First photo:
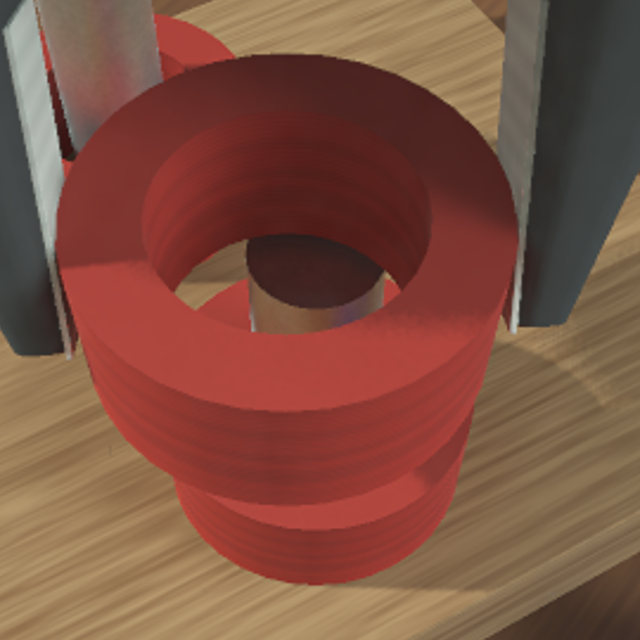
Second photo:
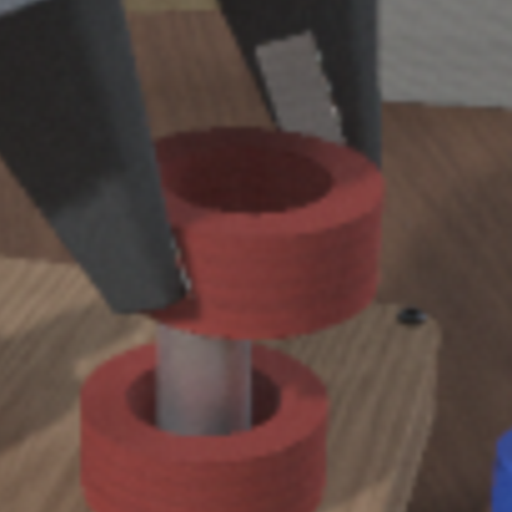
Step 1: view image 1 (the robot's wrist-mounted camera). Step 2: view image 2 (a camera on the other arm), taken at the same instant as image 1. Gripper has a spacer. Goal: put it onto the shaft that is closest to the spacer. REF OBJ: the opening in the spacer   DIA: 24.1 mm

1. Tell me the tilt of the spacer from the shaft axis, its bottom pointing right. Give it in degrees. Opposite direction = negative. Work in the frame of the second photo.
-1
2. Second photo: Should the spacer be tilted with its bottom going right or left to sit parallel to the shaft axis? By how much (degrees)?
1 deg right
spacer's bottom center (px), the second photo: (244, 277)
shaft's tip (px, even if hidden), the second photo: (205, 255)
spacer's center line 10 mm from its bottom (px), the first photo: (287, 260)
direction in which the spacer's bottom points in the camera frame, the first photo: [0.00, 0.42, 0.91]
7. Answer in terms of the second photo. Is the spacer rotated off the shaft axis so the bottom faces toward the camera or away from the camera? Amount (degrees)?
0 deg
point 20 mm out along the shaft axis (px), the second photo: (206, 128)
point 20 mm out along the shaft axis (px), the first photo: (317, 87)
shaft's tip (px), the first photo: (316, 252)
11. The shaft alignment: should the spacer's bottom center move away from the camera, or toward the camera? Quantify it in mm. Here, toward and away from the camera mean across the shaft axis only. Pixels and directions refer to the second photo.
9.2 mm away
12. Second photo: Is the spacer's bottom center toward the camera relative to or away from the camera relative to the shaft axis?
toward
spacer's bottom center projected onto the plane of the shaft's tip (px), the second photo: (244, 284)
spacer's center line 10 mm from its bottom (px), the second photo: (246, 213)
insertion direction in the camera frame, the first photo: [0.01, 0.43, 0.90]
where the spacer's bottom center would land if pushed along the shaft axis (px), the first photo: (288, 337)
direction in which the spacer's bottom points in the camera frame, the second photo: [-0.02, 0.89, 0.45]
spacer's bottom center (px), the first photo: (288, 331)
